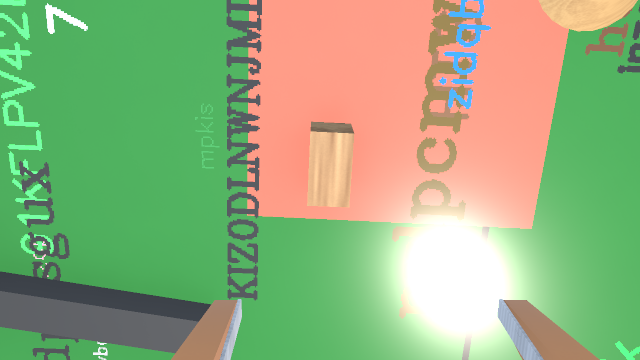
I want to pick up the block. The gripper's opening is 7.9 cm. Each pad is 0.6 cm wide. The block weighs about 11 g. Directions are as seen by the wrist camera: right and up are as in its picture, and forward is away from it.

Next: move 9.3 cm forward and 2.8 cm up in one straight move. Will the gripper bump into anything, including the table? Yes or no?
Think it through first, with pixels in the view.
Path of the gripper's tip: (369, 307) to (350, 202)
Height above the table: 11.2 cm to 1.5 cm
Nothing is in the way.
Answer: No

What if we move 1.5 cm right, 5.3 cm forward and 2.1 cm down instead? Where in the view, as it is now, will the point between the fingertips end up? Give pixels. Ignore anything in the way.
(394, 324)
